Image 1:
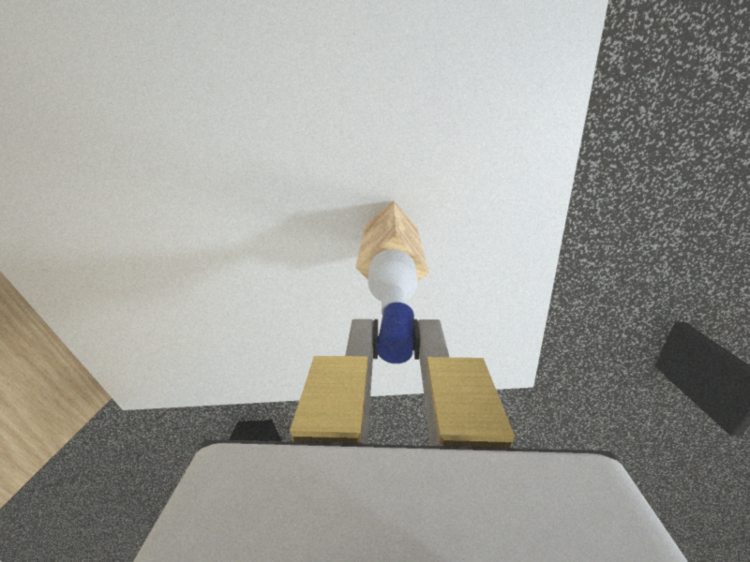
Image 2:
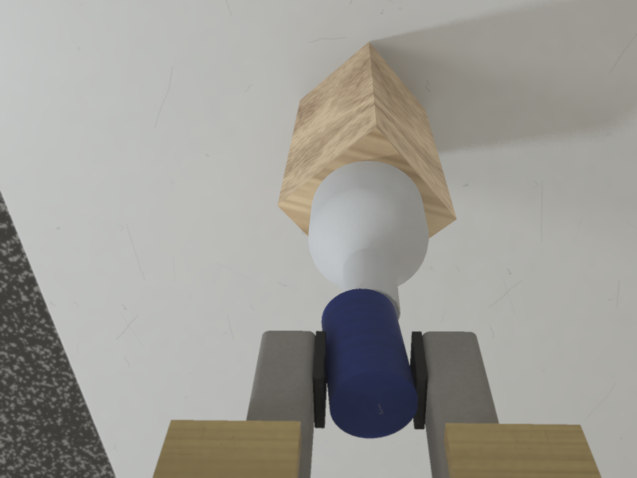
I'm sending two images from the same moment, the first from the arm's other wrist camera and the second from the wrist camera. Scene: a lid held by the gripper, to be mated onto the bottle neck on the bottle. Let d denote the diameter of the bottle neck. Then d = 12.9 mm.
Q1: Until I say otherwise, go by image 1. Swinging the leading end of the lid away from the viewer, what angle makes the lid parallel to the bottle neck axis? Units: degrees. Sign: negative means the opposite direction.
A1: 0

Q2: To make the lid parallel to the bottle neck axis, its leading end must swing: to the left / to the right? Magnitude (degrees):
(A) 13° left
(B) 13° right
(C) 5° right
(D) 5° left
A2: D

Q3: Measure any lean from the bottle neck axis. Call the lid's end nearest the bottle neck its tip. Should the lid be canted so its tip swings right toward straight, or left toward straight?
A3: Left
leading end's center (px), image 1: (398, 314)
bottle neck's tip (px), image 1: (393, 312)
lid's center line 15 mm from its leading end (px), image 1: (396, 333)
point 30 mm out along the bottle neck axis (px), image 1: (394, 352)
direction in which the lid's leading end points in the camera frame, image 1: [0.14, -0.49, 0.86]
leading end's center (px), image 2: (358, 319)
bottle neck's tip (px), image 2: (371, 313)
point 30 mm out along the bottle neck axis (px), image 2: (375, 410)
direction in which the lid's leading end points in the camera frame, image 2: [-0.05, -0.49, 0.87]
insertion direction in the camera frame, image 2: [0.04, -0.49, 0.87]
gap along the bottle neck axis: 2.1 mm
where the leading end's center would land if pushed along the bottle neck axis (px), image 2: (358, 313)
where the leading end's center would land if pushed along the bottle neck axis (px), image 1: (398, 312)
